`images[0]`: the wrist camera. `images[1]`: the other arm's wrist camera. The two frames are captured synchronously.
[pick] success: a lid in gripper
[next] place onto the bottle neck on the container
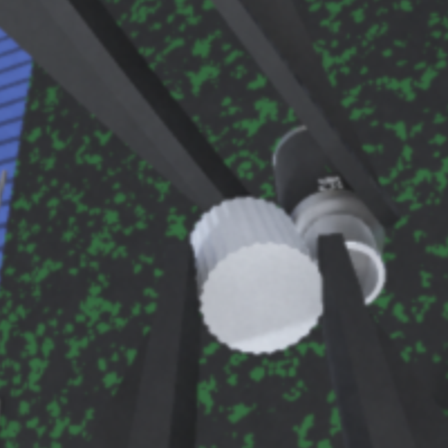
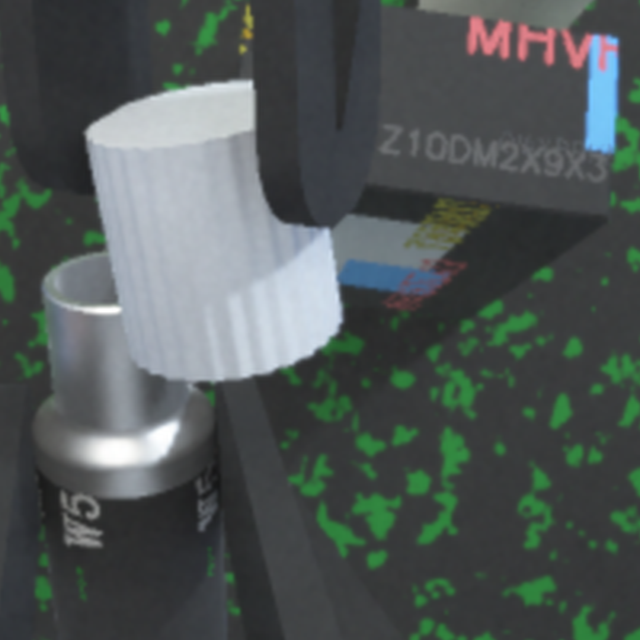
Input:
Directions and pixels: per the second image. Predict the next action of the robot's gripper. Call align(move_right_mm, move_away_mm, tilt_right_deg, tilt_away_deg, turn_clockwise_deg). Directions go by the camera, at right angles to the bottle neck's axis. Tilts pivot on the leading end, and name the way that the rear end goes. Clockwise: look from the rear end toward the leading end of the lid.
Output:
align(-11.4, 15.9, 7, -4, 0)
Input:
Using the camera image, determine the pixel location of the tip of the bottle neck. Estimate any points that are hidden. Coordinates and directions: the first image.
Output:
[346, 278]
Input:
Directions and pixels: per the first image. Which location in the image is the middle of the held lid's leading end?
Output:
[244, 248]
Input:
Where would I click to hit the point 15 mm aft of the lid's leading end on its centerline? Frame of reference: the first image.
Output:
[257, 284]
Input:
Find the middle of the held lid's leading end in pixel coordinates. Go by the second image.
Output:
[235, 330]
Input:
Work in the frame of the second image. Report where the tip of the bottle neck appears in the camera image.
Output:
[111, 278]
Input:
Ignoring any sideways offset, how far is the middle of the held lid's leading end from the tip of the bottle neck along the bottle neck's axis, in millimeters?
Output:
1.4 mm
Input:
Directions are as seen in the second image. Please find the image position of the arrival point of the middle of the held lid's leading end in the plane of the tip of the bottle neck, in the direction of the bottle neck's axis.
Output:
[235, 344]
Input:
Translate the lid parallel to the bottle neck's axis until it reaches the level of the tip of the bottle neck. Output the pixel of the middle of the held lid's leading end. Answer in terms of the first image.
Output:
[244, 245]
